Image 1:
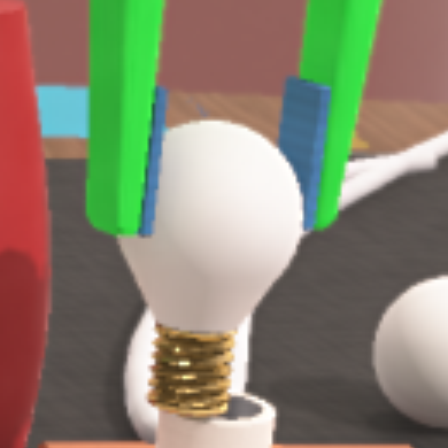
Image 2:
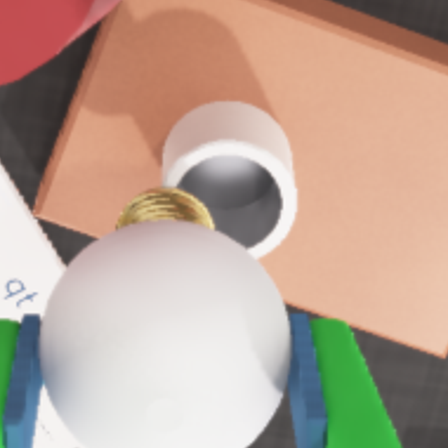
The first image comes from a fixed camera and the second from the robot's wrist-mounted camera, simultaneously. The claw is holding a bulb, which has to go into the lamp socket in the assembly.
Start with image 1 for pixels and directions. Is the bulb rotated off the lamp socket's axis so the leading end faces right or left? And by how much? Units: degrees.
0 degrees

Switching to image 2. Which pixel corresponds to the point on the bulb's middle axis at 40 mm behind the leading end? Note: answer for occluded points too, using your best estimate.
[165, 383]

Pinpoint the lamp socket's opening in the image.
[227, 204]

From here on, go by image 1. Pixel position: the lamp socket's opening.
[217, 405]

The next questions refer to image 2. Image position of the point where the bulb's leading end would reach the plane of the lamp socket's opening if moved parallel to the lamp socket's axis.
[165, 224]

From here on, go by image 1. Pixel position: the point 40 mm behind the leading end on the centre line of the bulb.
[214, 163]

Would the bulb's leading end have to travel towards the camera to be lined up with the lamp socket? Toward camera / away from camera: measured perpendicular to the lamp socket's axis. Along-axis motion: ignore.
No

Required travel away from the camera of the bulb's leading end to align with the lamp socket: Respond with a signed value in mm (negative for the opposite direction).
7.9

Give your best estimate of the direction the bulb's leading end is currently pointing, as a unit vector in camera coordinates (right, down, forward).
[-0.09, 0.94, 0.33]

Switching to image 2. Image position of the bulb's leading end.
[165, 230]

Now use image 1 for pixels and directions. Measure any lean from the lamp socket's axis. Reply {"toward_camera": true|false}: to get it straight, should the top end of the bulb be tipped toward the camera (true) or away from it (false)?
{"toward_camera": true}

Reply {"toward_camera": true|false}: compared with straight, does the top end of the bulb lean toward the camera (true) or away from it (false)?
{"toward_camera": false}

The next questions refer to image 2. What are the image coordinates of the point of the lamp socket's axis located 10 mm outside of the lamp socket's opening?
[228, 237]

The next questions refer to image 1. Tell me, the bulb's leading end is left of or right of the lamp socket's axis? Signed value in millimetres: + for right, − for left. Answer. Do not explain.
-5.0

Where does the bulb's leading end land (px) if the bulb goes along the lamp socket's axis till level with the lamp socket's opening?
[185, 416]

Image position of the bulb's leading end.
[187, 405]

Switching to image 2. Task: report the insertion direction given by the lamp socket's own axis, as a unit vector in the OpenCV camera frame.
[0.03, -0.36, 0.93]
